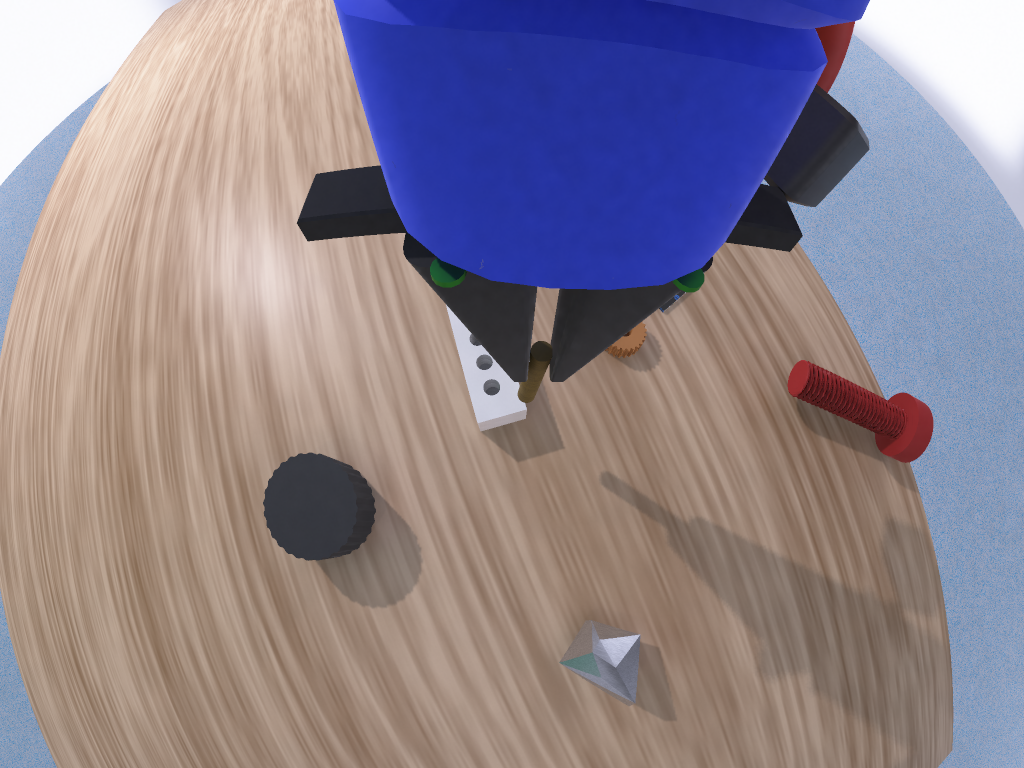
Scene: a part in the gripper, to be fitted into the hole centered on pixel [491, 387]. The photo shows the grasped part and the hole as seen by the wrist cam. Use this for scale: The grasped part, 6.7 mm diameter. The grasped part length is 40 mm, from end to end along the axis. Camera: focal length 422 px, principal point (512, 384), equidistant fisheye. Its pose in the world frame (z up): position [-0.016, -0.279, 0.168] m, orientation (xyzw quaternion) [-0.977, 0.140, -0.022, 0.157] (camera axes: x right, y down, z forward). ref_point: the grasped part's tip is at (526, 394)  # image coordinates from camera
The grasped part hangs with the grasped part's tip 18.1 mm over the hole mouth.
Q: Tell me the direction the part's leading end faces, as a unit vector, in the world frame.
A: [-0.09, -0.01, -1.00]
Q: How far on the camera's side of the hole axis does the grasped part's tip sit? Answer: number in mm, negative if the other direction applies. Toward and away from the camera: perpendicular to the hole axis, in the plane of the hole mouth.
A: 9.2
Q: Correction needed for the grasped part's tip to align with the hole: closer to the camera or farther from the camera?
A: Farther
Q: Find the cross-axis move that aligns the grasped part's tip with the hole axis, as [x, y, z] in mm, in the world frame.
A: [-11.1, 12.3, 0.0]
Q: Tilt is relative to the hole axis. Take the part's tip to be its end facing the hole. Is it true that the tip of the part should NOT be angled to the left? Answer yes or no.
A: yes
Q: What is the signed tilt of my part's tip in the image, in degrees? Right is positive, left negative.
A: -5°
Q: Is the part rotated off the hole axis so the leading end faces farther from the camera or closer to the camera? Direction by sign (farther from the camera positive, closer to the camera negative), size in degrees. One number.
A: -2
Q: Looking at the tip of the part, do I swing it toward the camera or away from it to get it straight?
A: Away
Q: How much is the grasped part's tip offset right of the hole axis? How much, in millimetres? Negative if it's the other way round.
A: 13.8
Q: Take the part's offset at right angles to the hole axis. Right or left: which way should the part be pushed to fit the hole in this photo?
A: It should be pushed to the left.
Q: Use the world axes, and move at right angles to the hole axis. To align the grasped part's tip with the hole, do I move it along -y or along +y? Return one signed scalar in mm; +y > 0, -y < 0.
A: 12.3
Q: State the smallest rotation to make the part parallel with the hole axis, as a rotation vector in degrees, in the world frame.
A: [0, -5, 0]
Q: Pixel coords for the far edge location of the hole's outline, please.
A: (491, 379)
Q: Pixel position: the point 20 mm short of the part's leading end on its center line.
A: (533, 375)
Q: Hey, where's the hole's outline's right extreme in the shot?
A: (500, 386)
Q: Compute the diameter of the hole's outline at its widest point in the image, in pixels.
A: 17
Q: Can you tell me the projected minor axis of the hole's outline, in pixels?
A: 16
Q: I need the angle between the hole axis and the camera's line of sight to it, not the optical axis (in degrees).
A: 18
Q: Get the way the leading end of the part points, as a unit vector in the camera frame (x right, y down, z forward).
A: [-0.09, 0.34, 0.94]
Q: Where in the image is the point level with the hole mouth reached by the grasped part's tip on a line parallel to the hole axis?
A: (524, 406)
